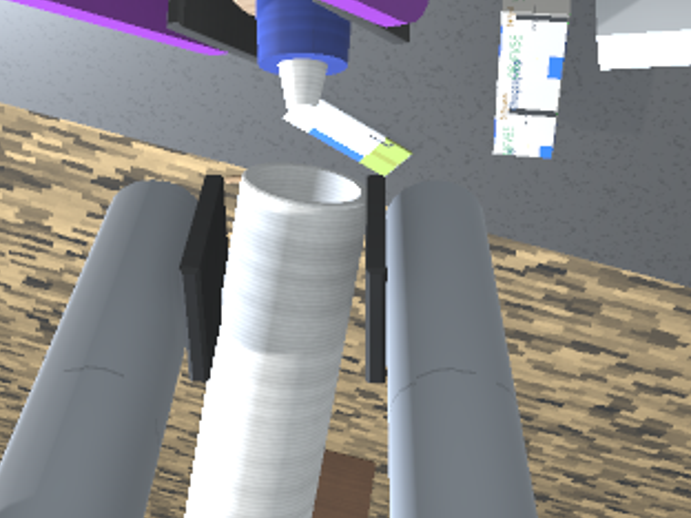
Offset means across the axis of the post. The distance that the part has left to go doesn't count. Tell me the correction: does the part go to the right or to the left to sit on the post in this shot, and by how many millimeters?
To the left, 0.8 millimeters

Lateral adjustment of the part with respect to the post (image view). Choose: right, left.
Left

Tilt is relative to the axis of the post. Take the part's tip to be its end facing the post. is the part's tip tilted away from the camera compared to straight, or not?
no

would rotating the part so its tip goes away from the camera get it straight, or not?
yes

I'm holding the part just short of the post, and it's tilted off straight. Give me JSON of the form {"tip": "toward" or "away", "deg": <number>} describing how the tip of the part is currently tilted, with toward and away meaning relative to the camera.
{"tip": "toward", "deg": 26}

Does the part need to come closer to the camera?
Yes.

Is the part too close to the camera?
No.

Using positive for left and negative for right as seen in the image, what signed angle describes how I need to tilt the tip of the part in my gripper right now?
9°
